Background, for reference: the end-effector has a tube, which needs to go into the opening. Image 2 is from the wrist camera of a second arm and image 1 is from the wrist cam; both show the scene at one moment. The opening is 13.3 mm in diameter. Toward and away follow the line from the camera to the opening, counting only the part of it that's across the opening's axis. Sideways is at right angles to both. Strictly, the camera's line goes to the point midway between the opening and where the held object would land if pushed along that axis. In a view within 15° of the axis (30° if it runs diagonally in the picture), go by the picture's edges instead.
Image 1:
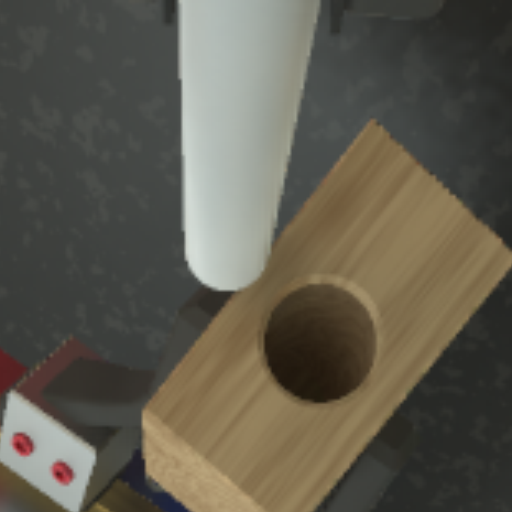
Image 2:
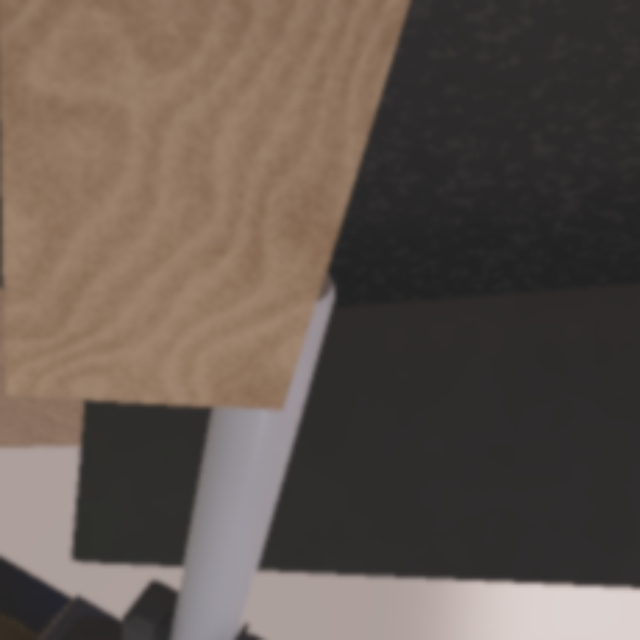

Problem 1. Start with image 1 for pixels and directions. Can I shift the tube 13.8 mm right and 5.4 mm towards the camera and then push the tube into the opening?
Yes. It's already straight, so go ahead.
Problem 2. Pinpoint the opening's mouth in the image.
[321, 341]
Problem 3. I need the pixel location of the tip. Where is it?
[227, 248]
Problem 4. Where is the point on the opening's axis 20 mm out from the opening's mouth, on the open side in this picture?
[353, 286]
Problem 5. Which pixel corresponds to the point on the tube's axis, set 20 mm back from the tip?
[233, 173]
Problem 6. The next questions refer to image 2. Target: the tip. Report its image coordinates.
[287, 277]
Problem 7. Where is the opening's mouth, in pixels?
[137, 266]
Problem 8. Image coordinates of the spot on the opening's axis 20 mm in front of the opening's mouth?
[118, 426]
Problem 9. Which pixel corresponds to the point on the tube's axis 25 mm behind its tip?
[243, 466]
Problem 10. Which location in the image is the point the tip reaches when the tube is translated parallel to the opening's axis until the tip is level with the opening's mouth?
[288, 274]
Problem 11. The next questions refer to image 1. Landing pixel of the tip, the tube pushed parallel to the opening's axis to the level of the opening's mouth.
[227, 249]
